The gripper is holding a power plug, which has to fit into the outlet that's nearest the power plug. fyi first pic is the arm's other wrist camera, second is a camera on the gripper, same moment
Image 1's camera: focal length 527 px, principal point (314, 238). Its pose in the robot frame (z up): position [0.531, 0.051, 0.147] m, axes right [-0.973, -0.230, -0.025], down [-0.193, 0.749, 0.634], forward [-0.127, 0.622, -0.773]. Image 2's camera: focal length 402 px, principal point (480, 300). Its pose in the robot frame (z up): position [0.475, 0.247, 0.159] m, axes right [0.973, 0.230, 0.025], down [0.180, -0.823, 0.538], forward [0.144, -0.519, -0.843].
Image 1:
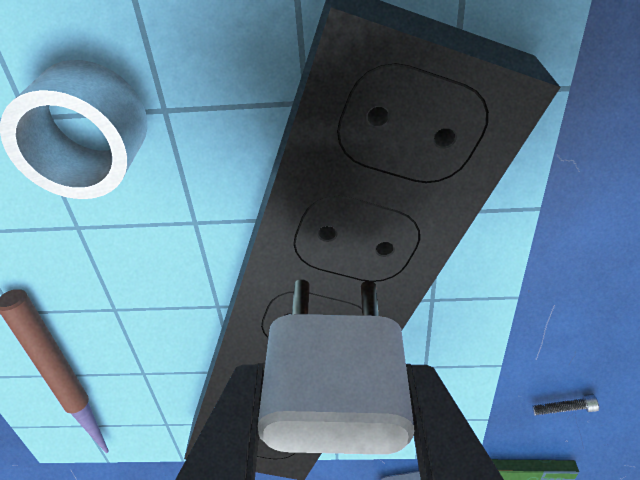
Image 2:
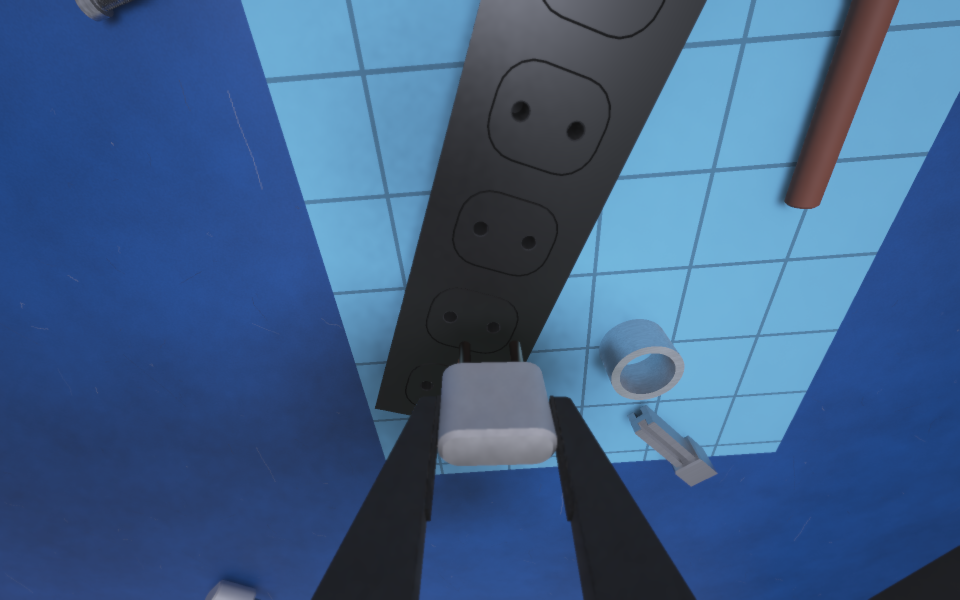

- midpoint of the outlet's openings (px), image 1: (356, 241)
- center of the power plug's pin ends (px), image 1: (335, 284)
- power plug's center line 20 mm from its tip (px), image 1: (335, 338)
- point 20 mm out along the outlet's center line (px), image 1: (358, 287)
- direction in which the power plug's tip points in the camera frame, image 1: [0.03, -0.63, 0.77]
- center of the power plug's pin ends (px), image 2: (489, 344)
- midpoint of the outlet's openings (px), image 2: (472, 322)
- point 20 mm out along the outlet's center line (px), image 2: (472, 353)
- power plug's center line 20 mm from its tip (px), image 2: (492, 381)
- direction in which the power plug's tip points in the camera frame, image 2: [-0.03, -0.54, 0.84]
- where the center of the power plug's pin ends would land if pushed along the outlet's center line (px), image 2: (487, 318)
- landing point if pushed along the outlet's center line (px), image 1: (334, 246)
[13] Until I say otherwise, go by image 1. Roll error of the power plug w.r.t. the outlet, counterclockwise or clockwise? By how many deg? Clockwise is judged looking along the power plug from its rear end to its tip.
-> 18 deg counterclockwise
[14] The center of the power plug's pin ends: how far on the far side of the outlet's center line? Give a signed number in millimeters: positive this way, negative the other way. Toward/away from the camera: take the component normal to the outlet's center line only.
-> 1.5
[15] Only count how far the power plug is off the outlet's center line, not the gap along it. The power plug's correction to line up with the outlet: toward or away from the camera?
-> Toward
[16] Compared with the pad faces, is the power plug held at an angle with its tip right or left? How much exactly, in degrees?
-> 2 deg right
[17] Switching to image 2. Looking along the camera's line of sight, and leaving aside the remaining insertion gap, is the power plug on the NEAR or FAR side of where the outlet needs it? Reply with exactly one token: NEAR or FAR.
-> NEAR
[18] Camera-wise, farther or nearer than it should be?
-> Nearer
